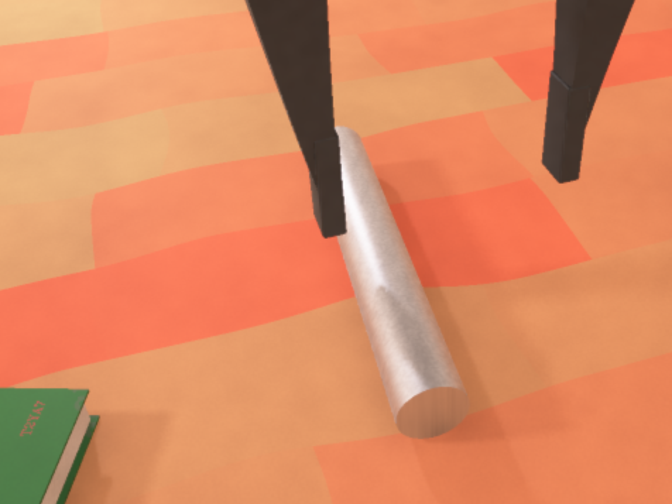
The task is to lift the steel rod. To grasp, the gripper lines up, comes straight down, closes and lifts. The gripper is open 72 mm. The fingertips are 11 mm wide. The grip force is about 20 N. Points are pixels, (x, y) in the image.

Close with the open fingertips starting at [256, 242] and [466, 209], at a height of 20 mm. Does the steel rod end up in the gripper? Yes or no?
No
